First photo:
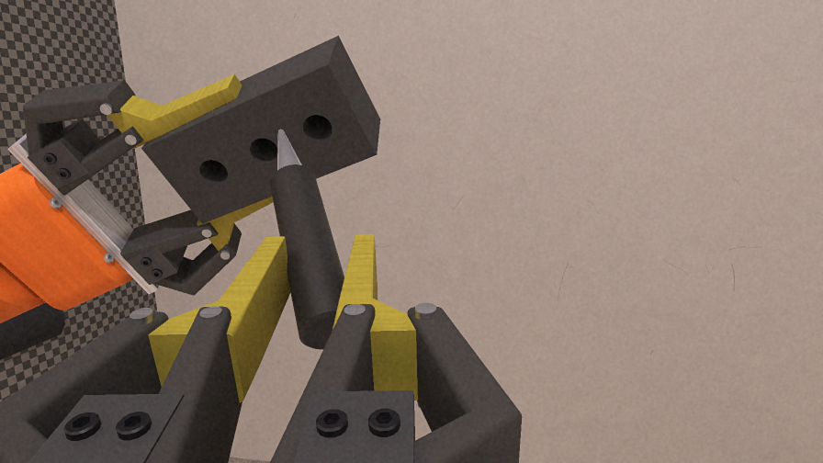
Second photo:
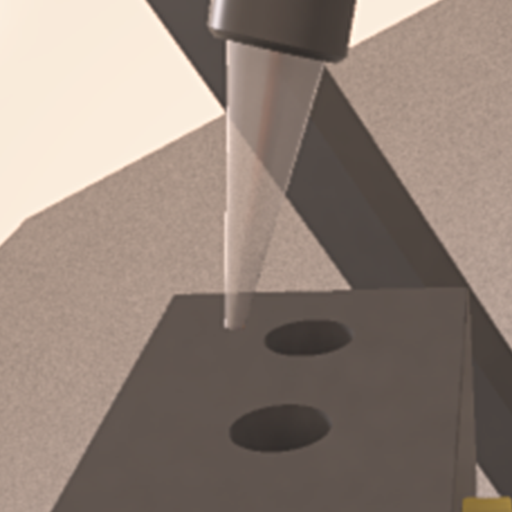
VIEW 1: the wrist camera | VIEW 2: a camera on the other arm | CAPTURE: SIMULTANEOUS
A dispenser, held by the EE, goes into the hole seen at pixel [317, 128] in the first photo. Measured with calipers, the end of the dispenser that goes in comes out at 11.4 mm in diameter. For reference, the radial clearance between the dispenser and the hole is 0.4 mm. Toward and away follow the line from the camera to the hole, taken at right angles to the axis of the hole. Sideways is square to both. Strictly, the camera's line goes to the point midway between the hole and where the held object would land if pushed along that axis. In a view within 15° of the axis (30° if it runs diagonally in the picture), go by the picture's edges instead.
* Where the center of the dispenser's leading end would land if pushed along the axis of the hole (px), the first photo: (284, 124)
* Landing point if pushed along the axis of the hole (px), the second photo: (241, 376)
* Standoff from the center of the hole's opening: 7 mm
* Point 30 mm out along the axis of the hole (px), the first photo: (306, 163)
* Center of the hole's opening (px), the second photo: (308, 337)
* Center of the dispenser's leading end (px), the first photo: (280, 131)
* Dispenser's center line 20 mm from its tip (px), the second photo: (259, 167)
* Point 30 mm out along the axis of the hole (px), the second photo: (284, 114)

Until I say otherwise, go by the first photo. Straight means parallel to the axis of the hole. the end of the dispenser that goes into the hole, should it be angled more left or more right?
right

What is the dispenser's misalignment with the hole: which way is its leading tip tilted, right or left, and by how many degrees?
Left, 19 degrees
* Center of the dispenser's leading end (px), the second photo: (234, 328)
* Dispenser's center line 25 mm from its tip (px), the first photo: (289, 167)

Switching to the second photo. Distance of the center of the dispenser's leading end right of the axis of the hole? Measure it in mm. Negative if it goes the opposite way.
-9

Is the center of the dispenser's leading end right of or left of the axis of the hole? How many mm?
Left, 9 mm
